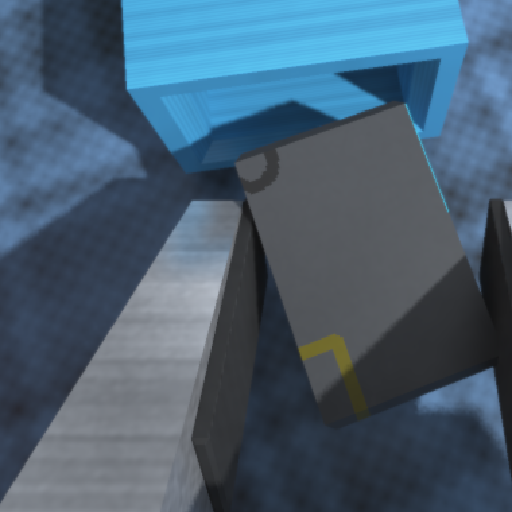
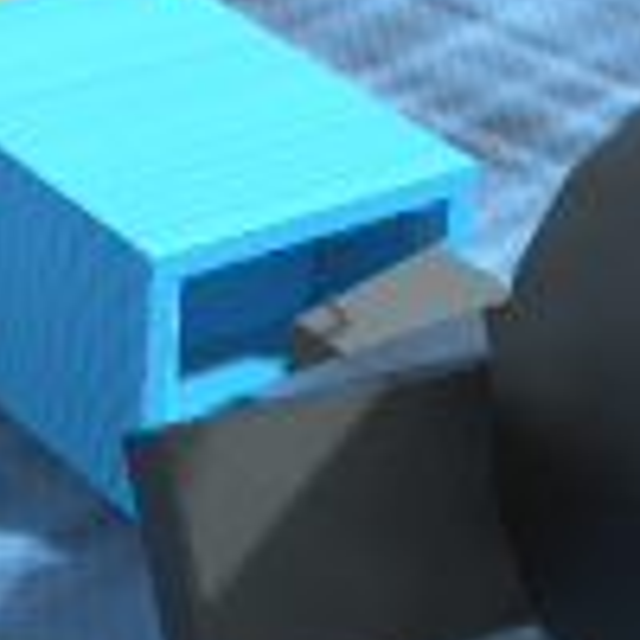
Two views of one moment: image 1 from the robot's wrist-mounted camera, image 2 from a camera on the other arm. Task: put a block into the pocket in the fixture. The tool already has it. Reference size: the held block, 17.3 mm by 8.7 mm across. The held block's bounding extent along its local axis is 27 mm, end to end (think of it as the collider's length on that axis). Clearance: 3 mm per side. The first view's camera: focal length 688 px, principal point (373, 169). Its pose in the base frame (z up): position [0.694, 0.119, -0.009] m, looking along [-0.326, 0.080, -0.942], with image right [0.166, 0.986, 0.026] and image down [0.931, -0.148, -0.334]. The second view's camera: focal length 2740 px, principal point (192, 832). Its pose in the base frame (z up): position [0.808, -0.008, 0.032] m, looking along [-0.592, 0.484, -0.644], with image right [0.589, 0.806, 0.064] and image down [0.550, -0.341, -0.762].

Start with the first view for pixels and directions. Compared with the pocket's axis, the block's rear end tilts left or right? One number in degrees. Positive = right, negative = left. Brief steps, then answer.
Leading end at (319, 135)
20 mm back along its center line: (389, 324)
If it were straight, that would be at (350, 334)
The difference has a component of 41.1 px right
At about 10.58 px/mm, that's 41.1 / 10.58 = 3.9 mm
Its rear end leans asin(3.9 / 20) = 11° that way, so its leading end points left
Answer: 11

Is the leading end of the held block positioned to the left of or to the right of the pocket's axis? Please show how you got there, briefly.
Leading end at (319, 135), pocket at (308, 116)
Gap along the axis ≈ 3.9 mm
Pushed straight in, it lands at (314, 101)
Its miss has a component of 7.9 px right
Scale that way ≈ 9.45 px/mm
Offset = 7.9 / 9.45 = 0.8 mm
Answer: Right

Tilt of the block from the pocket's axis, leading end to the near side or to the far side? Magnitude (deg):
8 degrees to the near side

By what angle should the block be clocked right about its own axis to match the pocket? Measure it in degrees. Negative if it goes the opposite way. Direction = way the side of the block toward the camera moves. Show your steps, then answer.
Across its leading end, its midline runs from (246, 161) to (391, 110)
Matched to the pocket, that would run from (246, 161) to (391, 111)
So it's rolled about 1° left
Answer: 1

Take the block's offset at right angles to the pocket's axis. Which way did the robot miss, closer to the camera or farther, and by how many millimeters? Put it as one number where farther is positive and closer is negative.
-3.7 mm

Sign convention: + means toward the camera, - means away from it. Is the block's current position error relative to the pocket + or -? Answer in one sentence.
The error is +.
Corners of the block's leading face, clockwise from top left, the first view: (241, 153), (393, 100), (388, 120), (250, 168)
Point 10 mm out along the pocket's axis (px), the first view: (321, 203)
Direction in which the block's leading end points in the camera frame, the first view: [-0.35, -0.92, 0.17]
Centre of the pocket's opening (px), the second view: (307, 341)
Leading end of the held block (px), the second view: (351, 319)
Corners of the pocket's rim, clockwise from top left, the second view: (196, 295), (430, 224), (409, 383), (183, 460)
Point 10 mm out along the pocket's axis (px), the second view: (386, 399)
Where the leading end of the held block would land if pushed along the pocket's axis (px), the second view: (320, 297)
